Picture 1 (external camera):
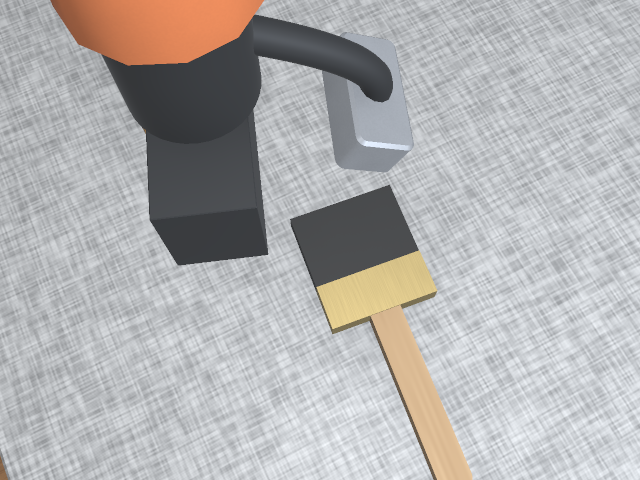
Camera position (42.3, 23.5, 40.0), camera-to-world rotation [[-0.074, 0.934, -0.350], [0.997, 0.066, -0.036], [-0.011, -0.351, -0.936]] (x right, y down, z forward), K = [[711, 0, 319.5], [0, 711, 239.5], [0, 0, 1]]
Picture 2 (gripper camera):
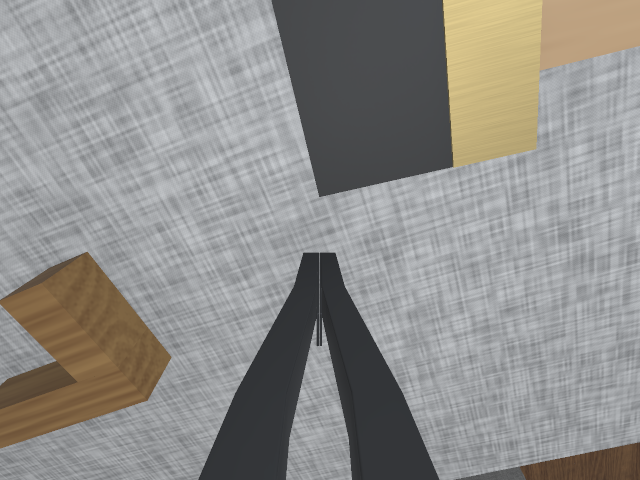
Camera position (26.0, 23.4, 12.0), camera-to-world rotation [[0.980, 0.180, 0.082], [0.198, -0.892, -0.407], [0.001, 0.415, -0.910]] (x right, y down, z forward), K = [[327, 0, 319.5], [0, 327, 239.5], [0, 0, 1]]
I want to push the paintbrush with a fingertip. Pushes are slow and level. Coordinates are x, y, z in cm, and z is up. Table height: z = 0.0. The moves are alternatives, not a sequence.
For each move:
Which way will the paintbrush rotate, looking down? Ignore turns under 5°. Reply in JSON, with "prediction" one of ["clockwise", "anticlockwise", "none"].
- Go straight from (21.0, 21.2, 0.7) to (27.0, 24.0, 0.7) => {"prediction": "none"}
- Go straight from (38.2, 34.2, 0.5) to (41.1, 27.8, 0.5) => {"prediction": "clockwise"}
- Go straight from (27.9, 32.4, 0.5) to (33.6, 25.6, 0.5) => {"prediction": "clockwise"}
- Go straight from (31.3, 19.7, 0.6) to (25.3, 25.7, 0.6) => {"prediction": "clockwise"}
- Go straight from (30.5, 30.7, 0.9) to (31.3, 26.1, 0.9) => {"prediction": "none"}
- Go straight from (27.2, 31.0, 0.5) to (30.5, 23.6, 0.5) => {"prediction": "anticlockwise"}
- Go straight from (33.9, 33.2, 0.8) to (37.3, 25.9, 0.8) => {"prediction": "clockwise"}
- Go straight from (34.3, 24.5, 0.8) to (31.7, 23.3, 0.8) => {"prediction": "clockwise"}
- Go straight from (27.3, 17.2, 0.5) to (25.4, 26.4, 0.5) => {"prediction": "clockwise"}
